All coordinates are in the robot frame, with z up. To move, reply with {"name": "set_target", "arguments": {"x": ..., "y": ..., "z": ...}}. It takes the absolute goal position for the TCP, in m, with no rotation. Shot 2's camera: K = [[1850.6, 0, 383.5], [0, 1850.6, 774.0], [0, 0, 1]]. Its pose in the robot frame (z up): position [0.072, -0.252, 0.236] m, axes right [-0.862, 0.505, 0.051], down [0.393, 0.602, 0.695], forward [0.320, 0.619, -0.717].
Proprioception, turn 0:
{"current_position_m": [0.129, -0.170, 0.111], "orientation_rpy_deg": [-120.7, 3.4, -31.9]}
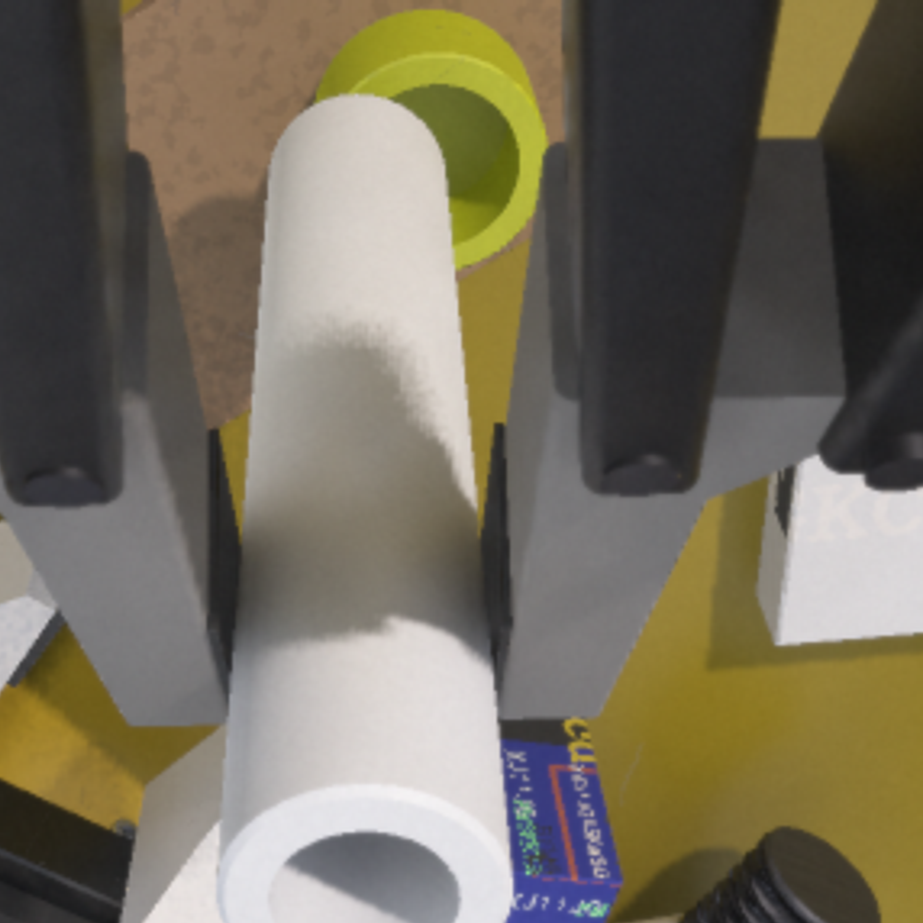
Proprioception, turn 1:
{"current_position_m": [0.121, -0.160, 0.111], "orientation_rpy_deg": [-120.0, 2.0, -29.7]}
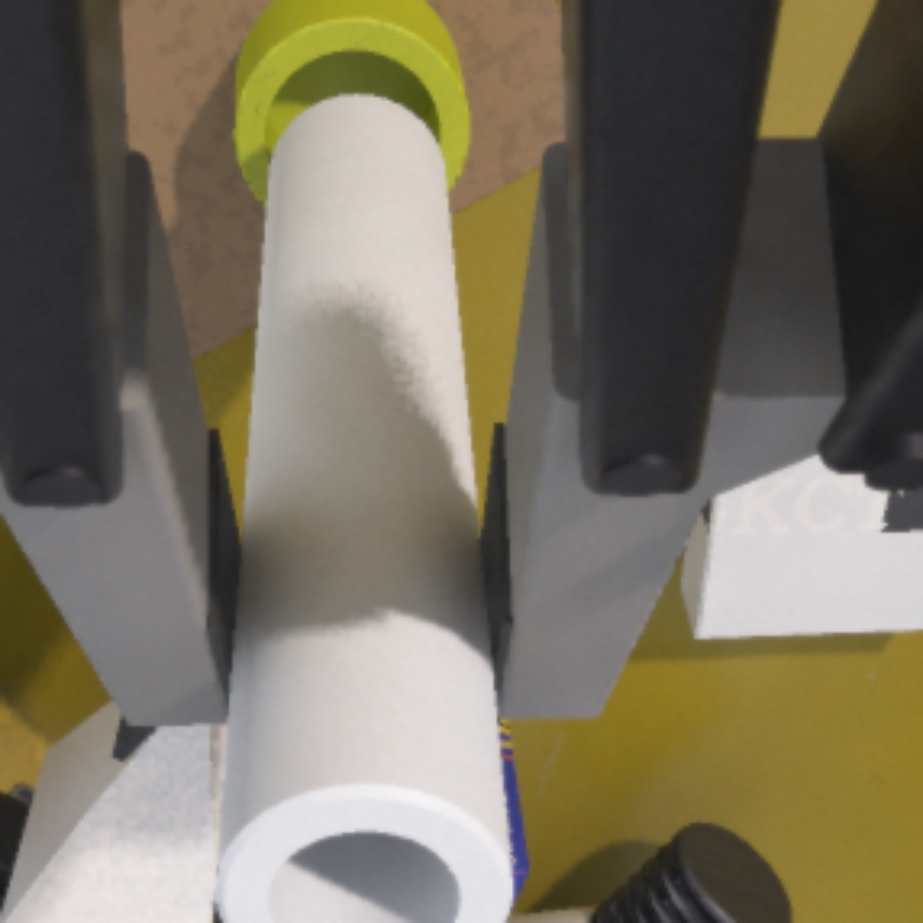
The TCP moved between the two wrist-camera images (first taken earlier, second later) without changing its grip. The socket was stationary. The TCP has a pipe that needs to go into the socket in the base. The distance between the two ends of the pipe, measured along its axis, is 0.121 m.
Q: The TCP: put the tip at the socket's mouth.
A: {"name": "set_target", "arguments": {"x": 0.121, "y": -0.161, "z": 0.101}}
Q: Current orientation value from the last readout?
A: [-120.0, 2.0, -29.7]
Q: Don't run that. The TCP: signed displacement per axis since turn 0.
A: [-0.008, 0.010, 0.000]
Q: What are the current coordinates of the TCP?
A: [0.121, -0.160, 0.111]
